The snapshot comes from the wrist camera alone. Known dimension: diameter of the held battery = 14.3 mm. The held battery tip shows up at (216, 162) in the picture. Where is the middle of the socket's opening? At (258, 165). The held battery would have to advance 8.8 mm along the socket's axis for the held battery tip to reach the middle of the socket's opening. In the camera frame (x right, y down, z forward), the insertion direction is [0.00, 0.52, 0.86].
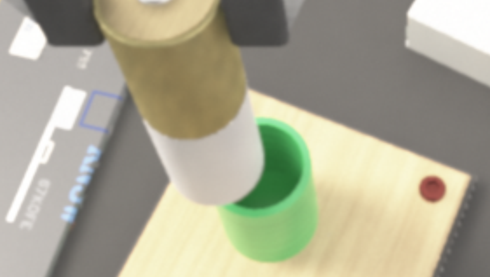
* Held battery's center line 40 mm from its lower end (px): (172, 33)
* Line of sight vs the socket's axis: 22.7°
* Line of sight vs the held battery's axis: 23.5°
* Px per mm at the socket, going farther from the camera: 5.8
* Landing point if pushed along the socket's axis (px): (223, 183)
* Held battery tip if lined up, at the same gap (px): (252, 143)

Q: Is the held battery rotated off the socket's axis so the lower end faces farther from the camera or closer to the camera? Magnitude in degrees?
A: 0.0°

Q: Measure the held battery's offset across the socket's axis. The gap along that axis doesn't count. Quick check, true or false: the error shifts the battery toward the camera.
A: True

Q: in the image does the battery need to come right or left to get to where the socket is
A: right
